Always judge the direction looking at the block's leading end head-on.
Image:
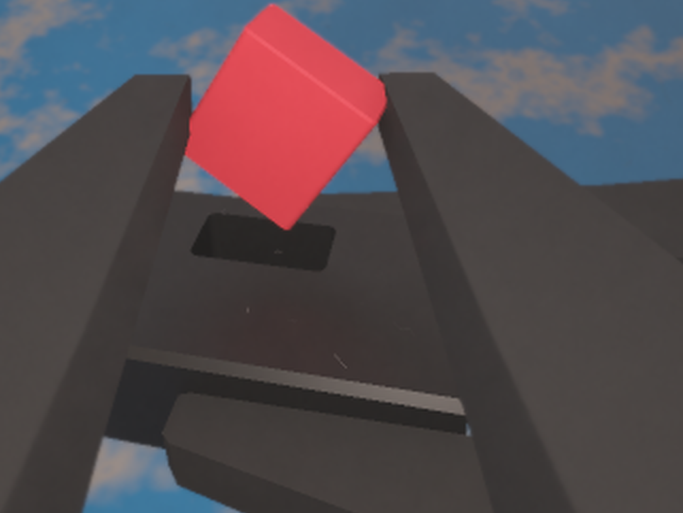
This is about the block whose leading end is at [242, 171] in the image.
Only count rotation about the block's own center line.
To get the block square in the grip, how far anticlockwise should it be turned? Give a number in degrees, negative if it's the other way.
-25

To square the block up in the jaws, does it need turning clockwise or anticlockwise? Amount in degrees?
clockwise, 25 degrees
